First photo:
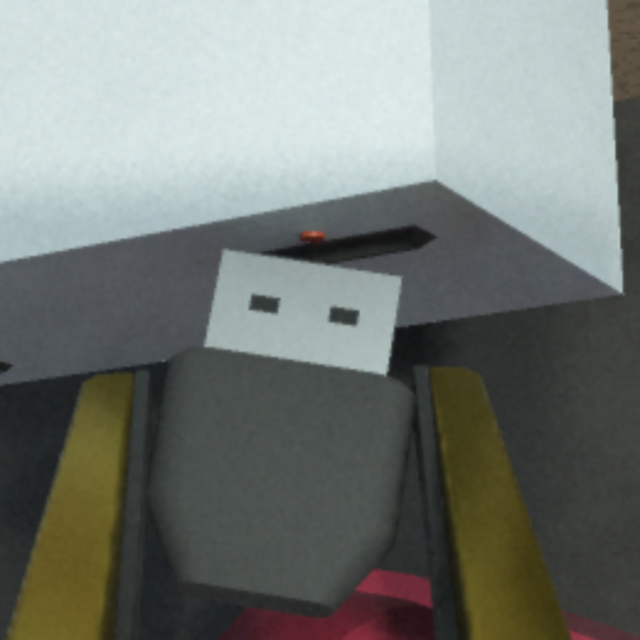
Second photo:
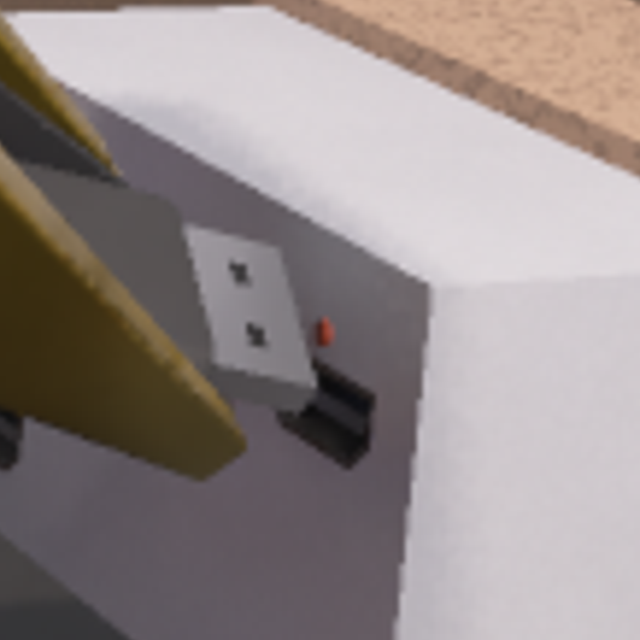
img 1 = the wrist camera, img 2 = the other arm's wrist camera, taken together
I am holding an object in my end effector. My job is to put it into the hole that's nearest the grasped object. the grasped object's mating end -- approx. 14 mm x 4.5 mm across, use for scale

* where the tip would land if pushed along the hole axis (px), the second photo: (322, 336)

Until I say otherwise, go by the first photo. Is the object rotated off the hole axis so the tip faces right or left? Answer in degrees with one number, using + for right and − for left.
10

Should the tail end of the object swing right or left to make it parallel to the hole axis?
right
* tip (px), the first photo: (312, 272)
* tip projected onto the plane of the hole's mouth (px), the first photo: (311, 236)
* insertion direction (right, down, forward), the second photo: [0.91, -0.12, 0.41]
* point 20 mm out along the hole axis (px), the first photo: (350, 493)
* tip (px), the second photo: (285, 339)

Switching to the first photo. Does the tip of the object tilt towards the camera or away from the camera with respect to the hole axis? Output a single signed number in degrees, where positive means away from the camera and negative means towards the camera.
11

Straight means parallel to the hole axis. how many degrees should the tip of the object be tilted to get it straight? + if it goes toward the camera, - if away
+11°

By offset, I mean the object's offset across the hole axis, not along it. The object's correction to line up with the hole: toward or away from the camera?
Away

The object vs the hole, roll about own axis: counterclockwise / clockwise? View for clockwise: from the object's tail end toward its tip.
clockwise

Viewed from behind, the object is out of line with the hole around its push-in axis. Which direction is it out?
Clockwise
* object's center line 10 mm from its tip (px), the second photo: (162, 310)
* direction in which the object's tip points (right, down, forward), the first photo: [0.17, -0.93, 0.34]
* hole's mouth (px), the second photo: (317, 404)
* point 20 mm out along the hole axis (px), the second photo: (65, 424)
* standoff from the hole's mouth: 3.0 mm
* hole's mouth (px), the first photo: (343, 249)
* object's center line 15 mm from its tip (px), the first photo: (281, 449)
